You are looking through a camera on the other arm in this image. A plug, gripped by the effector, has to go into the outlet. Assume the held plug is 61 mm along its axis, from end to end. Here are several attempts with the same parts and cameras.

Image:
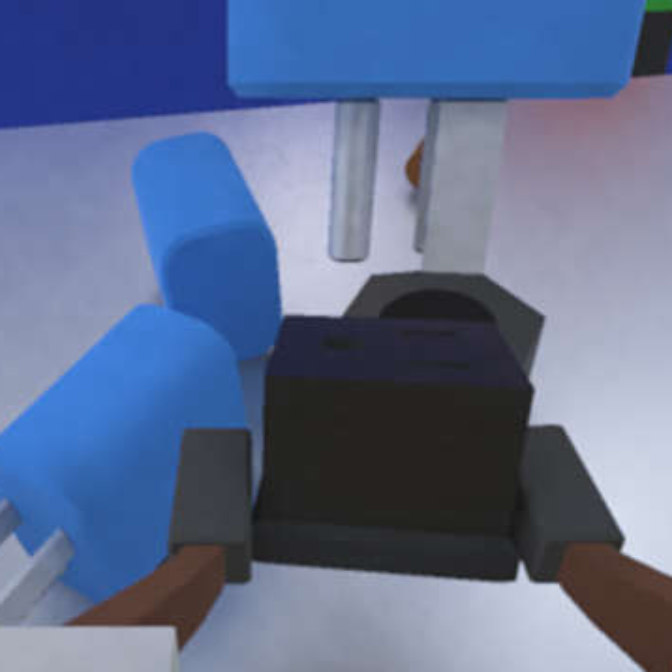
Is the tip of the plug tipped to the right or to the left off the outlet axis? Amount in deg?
0°

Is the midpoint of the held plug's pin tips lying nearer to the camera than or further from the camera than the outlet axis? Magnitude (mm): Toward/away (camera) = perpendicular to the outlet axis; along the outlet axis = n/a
0.0 mm

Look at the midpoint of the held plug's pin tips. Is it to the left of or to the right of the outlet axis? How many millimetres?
0.0 mm

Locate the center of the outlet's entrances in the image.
(391, 345)

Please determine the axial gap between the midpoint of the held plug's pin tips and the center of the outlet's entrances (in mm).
10.0

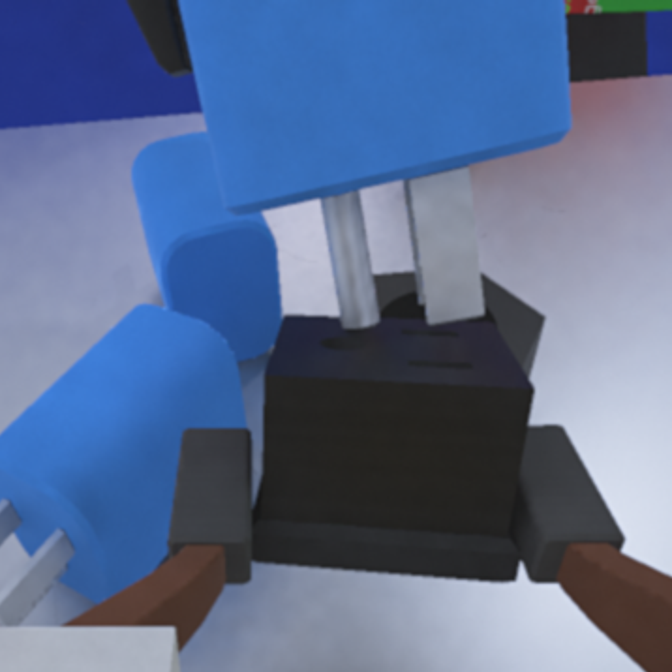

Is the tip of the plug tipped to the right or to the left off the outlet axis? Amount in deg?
14° right

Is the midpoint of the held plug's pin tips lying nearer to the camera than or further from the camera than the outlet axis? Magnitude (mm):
5.8 mm further

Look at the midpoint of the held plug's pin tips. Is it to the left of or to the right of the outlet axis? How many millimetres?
1.7 mm right

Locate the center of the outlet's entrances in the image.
(391, 345)

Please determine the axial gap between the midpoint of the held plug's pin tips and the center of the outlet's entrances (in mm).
2.0

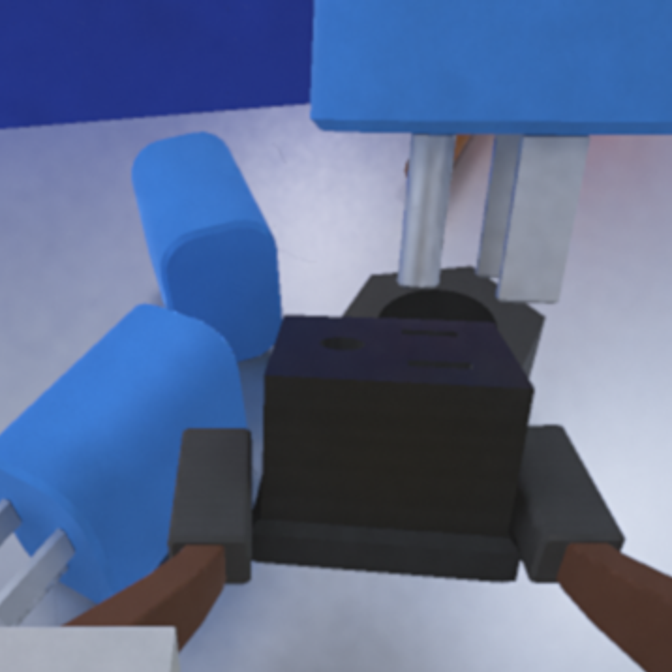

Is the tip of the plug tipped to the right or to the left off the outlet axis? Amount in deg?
0°

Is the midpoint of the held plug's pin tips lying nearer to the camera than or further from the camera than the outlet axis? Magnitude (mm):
2.5 mm further

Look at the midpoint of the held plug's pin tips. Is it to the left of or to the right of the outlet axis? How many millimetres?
8.1 mm right

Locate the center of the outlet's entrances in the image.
(391, 345)

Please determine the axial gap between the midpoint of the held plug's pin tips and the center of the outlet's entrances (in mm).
7.0

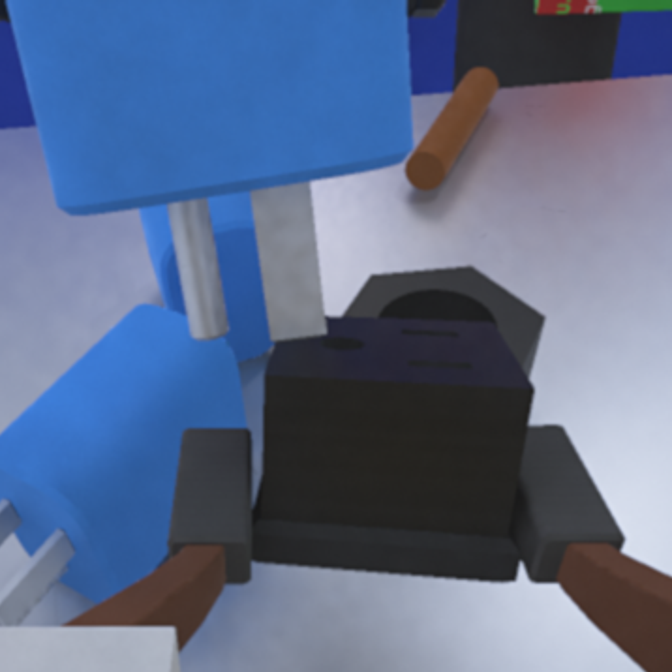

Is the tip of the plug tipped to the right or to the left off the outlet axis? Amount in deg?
9° right

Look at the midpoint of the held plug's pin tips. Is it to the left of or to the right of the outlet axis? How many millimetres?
16.2 mm left

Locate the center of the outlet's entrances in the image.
(391, 345)

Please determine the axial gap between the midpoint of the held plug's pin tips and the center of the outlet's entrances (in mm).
1.4

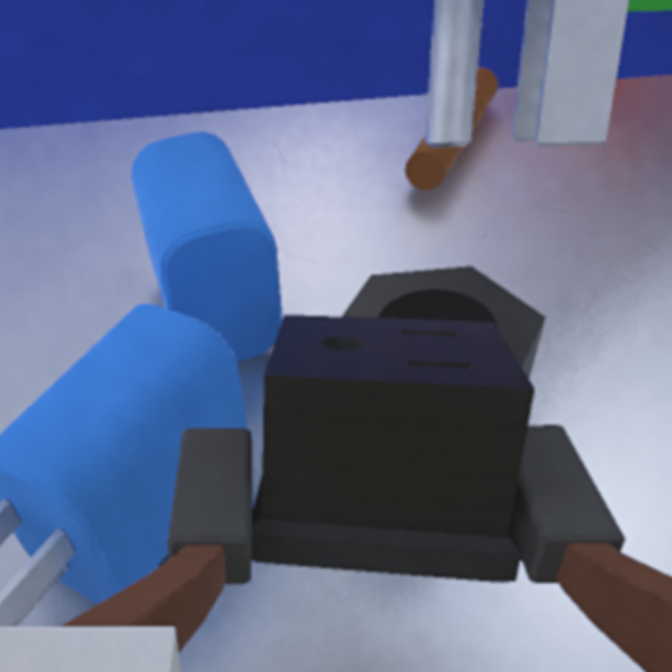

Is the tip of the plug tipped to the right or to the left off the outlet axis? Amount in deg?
2° right

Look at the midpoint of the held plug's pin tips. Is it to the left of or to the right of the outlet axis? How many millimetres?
9.7 mm right

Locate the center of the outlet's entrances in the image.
(391, 345)

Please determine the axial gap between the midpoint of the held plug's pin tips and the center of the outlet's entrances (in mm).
22.5

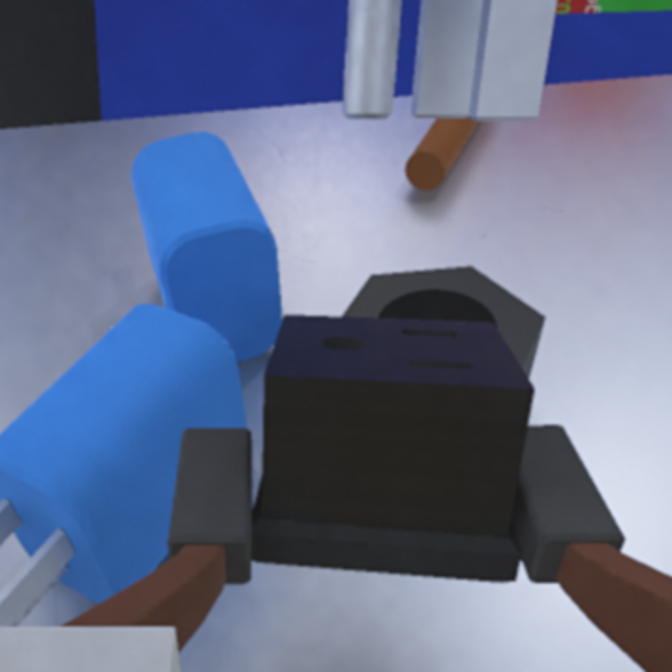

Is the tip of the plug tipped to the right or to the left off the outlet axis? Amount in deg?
0°

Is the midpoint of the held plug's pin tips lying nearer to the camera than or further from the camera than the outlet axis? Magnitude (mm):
5.3 mm nearer

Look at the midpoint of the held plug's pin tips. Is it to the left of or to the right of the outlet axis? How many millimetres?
0.9 mm right

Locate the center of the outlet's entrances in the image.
(391, 345)

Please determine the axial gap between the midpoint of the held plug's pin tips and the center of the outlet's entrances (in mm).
25.0

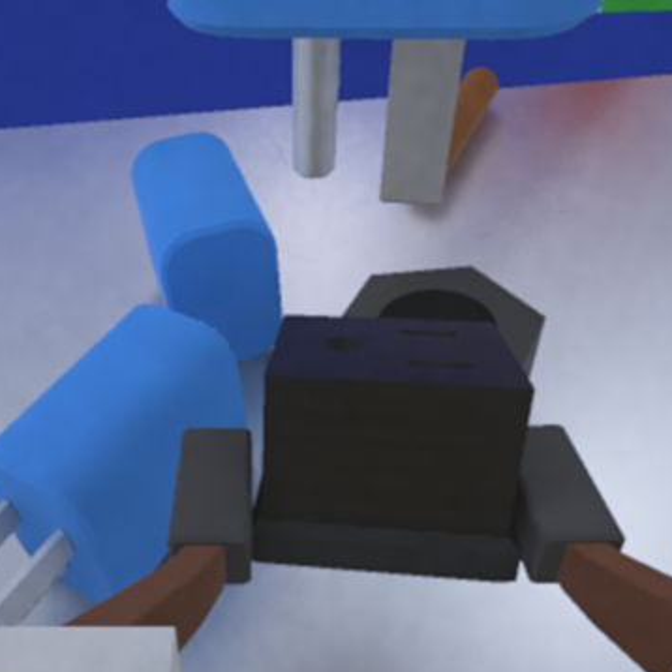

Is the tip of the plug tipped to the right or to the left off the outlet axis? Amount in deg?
0°

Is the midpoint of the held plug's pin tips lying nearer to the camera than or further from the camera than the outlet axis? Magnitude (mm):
1.1 mm further

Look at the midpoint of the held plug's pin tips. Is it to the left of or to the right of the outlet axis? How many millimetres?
4.6 mm left

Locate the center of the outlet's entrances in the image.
(391, 345)

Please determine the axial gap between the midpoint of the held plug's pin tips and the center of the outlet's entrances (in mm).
19.3
